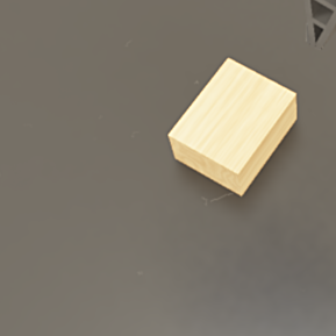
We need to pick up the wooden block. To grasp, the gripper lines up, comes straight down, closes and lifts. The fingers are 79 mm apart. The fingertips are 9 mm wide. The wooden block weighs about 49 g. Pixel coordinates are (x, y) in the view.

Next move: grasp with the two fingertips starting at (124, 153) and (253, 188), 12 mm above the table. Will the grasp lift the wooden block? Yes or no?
No
